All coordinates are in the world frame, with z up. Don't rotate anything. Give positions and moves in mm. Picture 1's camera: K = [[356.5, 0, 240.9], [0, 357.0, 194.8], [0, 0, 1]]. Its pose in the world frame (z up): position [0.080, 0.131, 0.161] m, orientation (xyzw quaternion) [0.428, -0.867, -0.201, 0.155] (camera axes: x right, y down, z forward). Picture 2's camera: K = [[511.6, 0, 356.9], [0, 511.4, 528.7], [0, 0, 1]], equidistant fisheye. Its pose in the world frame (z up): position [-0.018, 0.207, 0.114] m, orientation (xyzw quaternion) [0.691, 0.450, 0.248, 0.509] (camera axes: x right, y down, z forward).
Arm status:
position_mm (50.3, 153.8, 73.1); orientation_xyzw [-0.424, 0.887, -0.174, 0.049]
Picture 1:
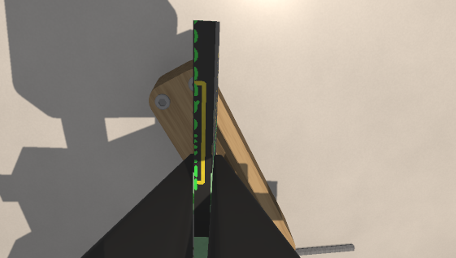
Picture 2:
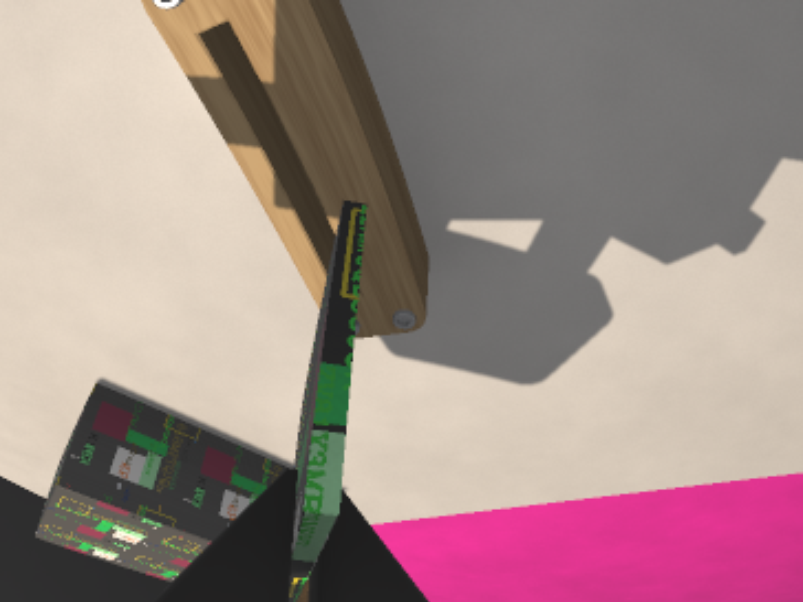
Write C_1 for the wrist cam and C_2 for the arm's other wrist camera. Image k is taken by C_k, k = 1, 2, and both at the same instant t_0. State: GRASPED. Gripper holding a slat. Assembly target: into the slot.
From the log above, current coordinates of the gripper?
(50.3, 153.8, 73.1)
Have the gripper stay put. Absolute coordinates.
(50.3, 153.8, 73.1)
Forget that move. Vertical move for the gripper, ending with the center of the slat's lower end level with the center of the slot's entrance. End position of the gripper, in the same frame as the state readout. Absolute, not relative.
(50.3, 153.8, 60.7)
